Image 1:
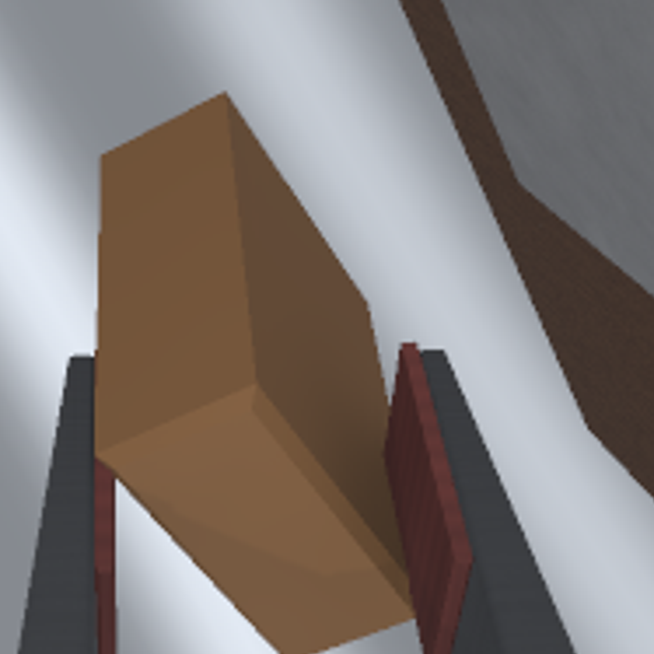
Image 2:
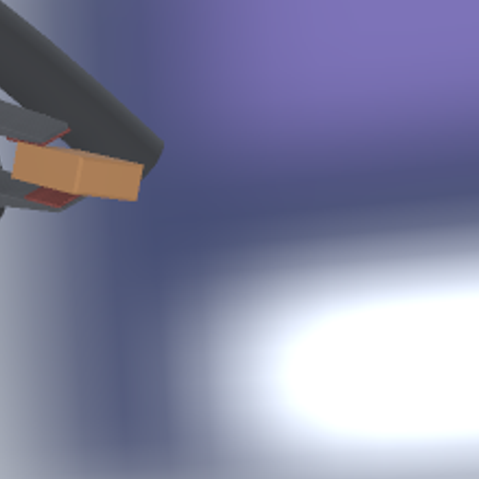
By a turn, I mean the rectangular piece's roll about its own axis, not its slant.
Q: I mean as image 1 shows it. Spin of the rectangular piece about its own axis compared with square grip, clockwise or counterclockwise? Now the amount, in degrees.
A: 31.4 degrees counterclockwise

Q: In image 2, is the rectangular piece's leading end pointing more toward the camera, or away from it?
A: Toward
